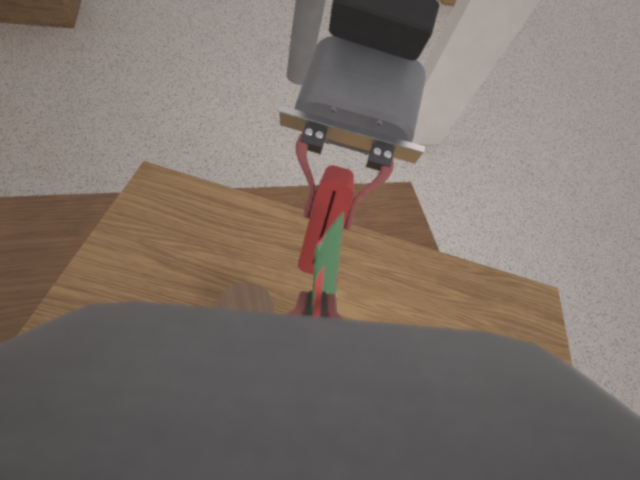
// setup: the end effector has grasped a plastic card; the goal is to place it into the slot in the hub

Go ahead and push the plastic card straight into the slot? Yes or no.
No. Tilt the plastic card's rear end 5.7° right and 10.5° farther from the camera, pivoting on its tip. Turn it 11.9° clockwise, as seen from its rear end. Move the plastic card 12.9 mm left and 5.9 mm closer to the camera. Then push it straight in.

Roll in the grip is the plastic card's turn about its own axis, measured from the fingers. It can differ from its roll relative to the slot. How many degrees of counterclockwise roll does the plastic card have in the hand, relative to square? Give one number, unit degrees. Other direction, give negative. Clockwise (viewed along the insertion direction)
0.2

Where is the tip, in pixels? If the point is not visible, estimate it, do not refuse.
(339, 255)

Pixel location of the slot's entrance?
(323, 230)

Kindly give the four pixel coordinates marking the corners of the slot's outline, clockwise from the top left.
(332, 191), (335, 192), (314, 264), (312, 264)

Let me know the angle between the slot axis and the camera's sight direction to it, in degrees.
22.8

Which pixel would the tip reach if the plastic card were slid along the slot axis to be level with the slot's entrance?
(340, 241)
